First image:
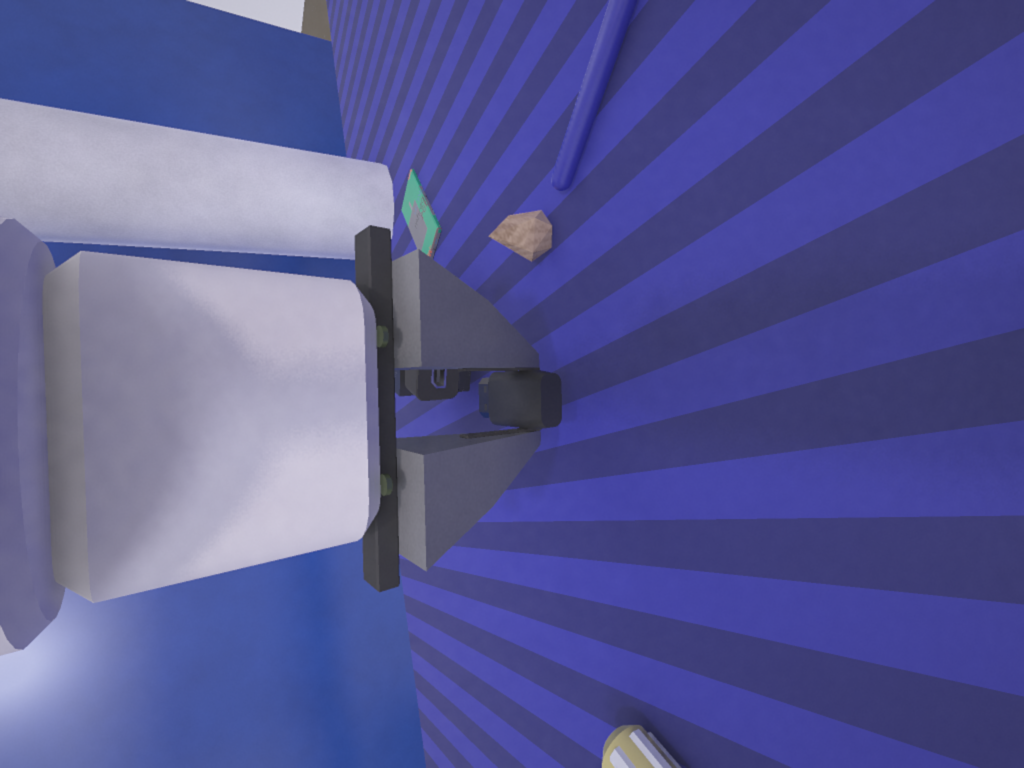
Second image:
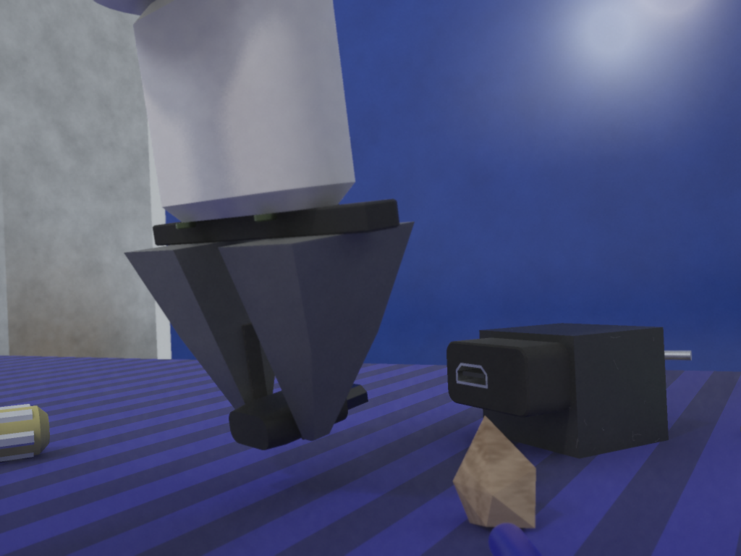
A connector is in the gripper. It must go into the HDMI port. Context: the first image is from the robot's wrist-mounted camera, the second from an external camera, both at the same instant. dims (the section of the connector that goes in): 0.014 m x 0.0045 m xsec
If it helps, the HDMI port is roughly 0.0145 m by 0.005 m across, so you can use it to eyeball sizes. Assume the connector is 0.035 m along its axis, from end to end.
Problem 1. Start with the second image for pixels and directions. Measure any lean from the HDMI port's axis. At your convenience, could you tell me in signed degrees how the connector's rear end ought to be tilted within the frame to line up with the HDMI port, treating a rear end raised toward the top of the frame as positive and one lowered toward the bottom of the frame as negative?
+11°

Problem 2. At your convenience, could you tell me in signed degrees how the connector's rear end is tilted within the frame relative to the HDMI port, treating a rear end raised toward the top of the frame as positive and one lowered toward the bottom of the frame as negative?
-11°

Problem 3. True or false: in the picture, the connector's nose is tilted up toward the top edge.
True

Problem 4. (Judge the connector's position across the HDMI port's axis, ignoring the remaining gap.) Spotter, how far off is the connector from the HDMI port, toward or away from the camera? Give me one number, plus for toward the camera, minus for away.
+1.3 mm

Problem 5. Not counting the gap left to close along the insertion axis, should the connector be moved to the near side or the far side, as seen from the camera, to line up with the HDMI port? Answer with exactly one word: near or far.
far

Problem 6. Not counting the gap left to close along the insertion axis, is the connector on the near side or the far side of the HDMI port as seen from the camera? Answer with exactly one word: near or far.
near

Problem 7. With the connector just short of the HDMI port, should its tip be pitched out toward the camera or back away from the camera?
Out toward the camera

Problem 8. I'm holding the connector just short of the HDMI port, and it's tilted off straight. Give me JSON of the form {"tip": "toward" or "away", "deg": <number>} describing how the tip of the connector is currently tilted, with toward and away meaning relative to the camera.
{"tip": "away", "deg": 15}

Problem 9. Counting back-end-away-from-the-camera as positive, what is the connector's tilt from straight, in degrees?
-15 degrees

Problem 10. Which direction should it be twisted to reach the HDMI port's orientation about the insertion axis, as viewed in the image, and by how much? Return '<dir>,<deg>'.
counterclockwise,3

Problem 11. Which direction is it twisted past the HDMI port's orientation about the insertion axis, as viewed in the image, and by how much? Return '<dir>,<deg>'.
clockwise,3

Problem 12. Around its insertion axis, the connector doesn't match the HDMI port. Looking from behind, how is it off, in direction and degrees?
Clockwise by 3°
